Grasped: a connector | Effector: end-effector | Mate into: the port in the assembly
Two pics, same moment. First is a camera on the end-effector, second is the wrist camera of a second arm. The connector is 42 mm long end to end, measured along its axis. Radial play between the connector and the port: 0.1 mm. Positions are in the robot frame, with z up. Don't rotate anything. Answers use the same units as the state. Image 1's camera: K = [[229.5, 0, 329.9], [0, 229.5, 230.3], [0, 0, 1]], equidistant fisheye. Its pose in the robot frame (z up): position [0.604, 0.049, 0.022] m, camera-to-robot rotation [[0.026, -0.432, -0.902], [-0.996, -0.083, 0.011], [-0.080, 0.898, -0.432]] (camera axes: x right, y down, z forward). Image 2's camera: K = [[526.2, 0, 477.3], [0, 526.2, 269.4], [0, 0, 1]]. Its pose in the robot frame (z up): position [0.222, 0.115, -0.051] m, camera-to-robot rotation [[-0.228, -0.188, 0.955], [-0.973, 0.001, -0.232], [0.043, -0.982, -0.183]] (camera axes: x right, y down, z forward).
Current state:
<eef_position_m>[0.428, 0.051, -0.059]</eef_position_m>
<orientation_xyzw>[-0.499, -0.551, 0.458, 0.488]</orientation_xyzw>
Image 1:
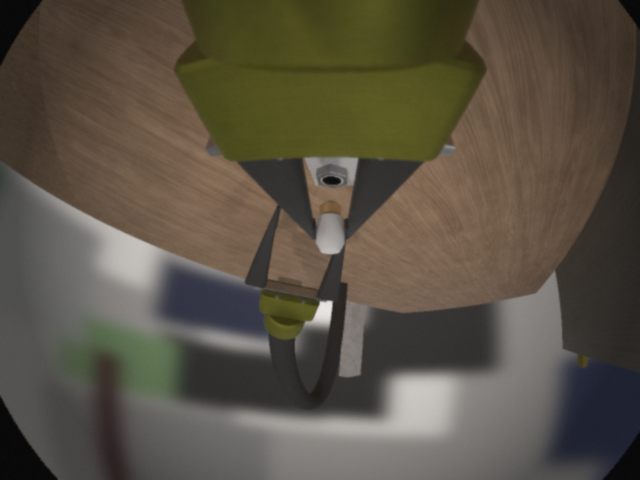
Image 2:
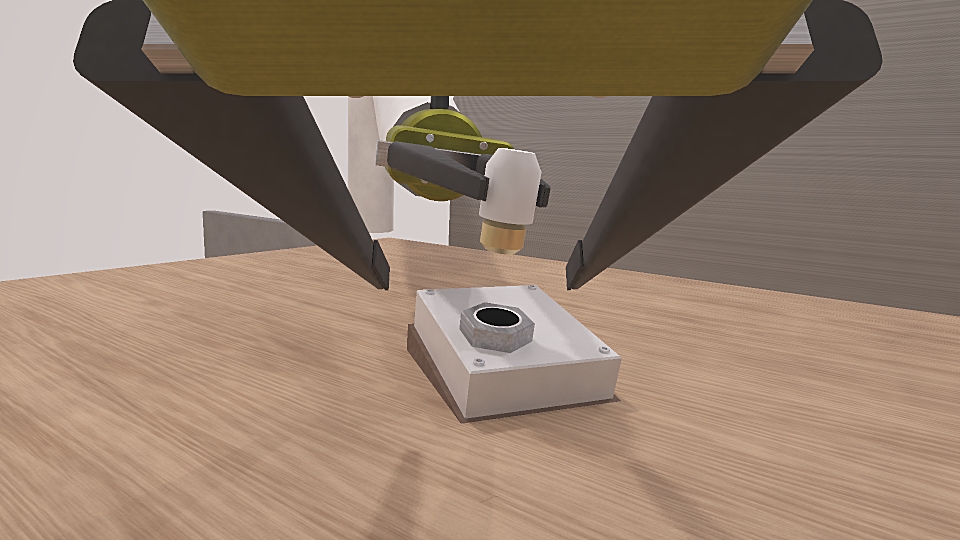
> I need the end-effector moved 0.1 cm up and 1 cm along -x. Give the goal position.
[0.418, 0.051, -0.058]

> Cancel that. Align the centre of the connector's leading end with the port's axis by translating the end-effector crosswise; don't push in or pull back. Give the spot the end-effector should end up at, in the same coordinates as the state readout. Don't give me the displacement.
[0.420, 0.051, -0.060]
